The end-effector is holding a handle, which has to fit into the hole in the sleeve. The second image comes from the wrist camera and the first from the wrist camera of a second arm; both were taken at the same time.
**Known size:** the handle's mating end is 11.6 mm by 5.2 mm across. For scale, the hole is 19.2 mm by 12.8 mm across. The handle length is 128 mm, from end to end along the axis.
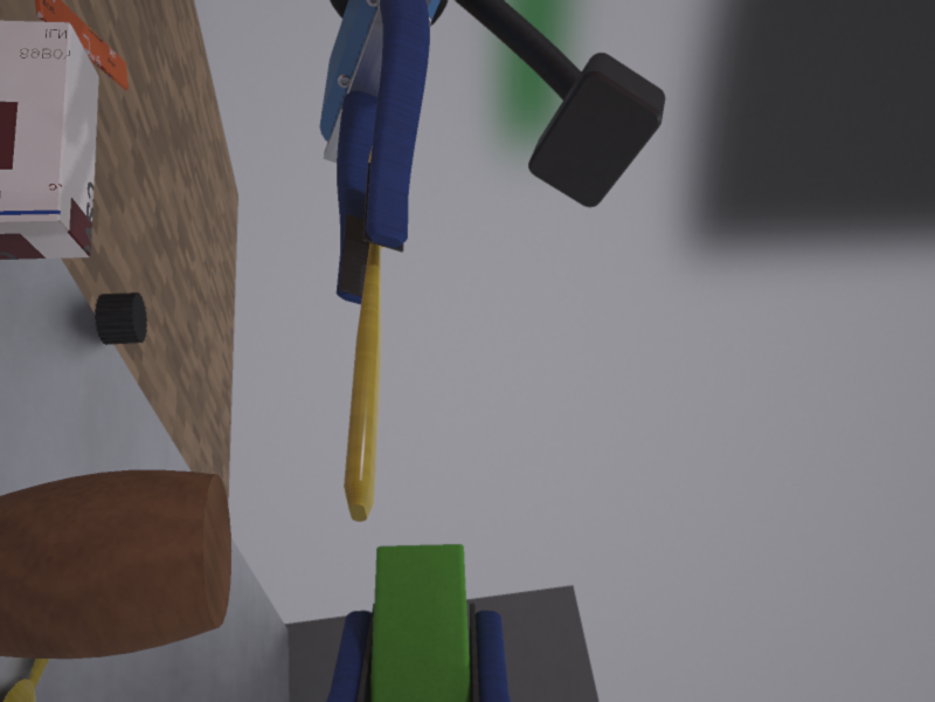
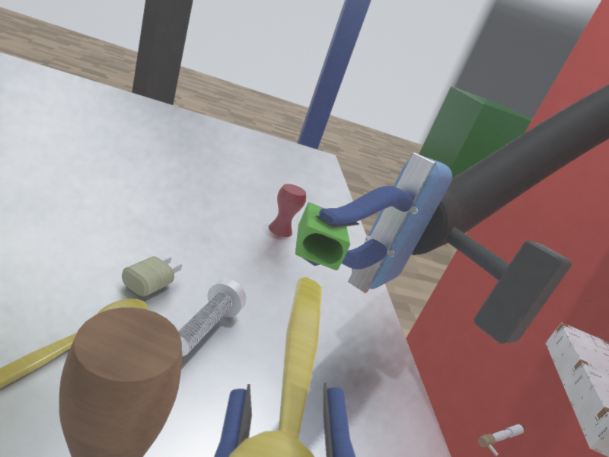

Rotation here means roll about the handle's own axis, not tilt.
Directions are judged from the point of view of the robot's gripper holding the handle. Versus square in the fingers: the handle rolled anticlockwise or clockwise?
Clockwise
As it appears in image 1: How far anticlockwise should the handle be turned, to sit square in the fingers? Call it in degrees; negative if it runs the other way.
-26
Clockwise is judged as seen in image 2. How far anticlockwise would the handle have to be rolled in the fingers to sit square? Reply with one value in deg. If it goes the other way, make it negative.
26
